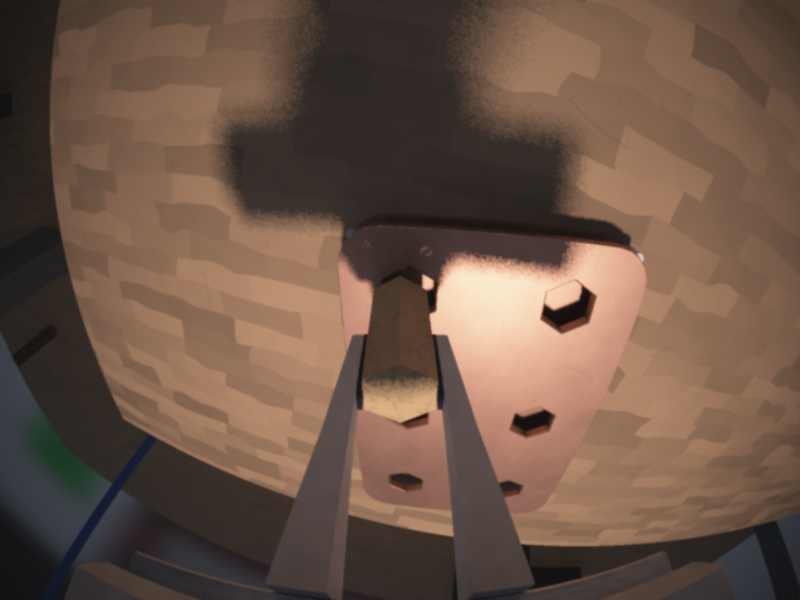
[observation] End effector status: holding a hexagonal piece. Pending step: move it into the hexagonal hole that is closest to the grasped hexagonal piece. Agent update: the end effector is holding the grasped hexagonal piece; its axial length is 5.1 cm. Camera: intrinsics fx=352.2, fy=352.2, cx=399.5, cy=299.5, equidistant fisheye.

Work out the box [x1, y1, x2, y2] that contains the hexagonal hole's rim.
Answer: [383, 268, 436, 319]
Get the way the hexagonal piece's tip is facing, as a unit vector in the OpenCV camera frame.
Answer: [0.00, -0.50, 0.86]
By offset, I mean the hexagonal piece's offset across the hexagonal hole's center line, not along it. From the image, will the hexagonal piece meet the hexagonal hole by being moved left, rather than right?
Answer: No
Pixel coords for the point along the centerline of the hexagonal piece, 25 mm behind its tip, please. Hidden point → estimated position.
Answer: (400, 340)
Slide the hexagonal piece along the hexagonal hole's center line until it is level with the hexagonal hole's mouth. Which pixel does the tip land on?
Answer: (401, 298)
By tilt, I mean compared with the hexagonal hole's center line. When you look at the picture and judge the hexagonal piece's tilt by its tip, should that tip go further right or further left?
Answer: The tip should go further right.
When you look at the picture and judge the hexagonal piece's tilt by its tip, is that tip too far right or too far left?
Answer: The tip is too far left.
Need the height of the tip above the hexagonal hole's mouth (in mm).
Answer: 3.2 mm
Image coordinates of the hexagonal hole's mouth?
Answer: (409, 295)
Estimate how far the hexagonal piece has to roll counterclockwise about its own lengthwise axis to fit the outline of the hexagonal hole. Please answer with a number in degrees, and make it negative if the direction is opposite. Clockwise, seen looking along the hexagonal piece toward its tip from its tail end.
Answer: 0
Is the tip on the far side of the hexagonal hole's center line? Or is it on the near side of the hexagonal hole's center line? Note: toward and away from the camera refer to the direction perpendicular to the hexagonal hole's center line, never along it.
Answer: far side
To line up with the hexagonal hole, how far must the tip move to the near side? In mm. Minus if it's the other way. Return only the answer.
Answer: 2.7
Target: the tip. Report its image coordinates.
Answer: (400, 302)
